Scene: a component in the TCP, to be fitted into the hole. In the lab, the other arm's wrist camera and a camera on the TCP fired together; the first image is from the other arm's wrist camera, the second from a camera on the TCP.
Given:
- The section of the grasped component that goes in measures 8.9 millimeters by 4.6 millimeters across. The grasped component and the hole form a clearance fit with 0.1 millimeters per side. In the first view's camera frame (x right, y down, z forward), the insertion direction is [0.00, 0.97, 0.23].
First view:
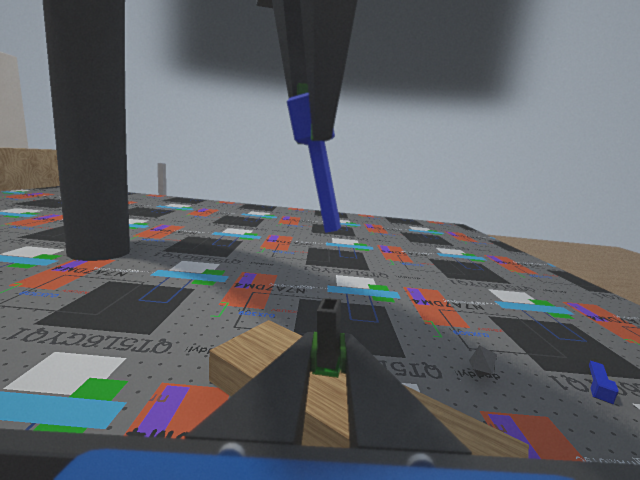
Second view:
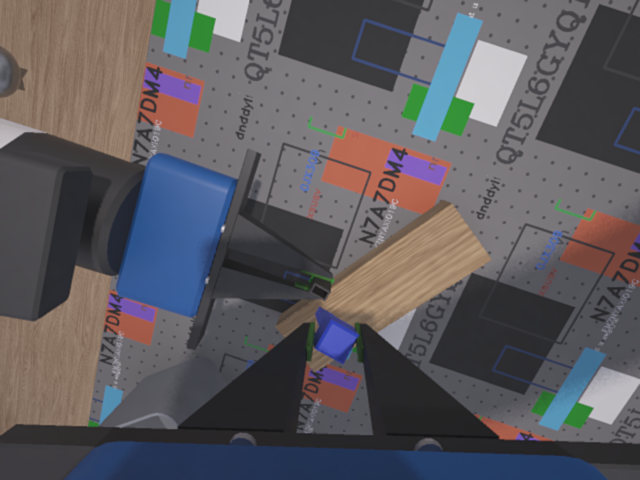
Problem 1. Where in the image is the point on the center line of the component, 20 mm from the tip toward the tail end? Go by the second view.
[328, 323]
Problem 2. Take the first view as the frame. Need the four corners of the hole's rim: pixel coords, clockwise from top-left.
[325, 298], [337, 299], [333, 309], [320, 308]
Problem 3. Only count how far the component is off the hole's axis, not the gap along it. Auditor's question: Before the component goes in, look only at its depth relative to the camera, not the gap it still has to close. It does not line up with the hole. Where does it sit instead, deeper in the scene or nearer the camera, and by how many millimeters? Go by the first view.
Deeper in the scene, 4.4 mm
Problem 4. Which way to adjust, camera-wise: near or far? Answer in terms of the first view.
Near.
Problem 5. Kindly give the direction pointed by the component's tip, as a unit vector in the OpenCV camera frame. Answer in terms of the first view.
[0.20, 0.97, 0.15]
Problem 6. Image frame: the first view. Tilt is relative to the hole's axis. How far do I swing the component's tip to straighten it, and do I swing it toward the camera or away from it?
4°, away from the camera
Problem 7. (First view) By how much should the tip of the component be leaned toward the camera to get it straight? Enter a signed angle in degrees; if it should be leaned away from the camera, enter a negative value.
-4°
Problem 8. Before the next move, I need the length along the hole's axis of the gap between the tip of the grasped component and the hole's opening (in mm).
28.5
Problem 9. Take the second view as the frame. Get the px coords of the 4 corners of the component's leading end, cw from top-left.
[319, 306], [333, 314], [329, 322], [314, 314]
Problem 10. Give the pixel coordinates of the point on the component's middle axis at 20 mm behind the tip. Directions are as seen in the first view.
[323, 177]
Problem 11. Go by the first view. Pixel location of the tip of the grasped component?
[333, 229]
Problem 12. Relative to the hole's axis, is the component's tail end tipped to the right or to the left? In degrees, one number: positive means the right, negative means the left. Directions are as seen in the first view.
-12
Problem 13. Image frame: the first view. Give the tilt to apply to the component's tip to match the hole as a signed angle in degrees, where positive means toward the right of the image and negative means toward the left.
-12°
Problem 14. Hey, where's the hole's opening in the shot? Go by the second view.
[319, 292]
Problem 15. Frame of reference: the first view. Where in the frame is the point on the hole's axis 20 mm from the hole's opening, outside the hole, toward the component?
[329, 254]
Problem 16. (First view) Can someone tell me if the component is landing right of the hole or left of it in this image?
It's landing right of it.
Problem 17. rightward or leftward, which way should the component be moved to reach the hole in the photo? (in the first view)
leftward
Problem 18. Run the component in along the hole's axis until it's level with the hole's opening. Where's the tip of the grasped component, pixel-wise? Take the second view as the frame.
[325, 296]
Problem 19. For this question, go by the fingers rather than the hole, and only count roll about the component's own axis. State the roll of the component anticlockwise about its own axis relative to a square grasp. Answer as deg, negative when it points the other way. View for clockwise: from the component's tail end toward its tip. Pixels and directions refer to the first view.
-30
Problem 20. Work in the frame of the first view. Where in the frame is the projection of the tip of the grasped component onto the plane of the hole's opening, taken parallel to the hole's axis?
[332, 299]
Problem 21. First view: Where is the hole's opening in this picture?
[329, 304]
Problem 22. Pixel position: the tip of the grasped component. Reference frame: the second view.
[324, 314]
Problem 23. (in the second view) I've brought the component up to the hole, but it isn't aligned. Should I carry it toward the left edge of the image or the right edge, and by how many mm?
The left edge, 4.0 mm
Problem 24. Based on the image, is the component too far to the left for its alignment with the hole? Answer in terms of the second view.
No
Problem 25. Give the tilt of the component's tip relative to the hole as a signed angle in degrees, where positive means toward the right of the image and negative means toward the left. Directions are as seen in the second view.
-7°
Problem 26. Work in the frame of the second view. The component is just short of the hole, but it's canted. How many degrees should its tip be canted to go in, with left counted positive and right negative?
-7°
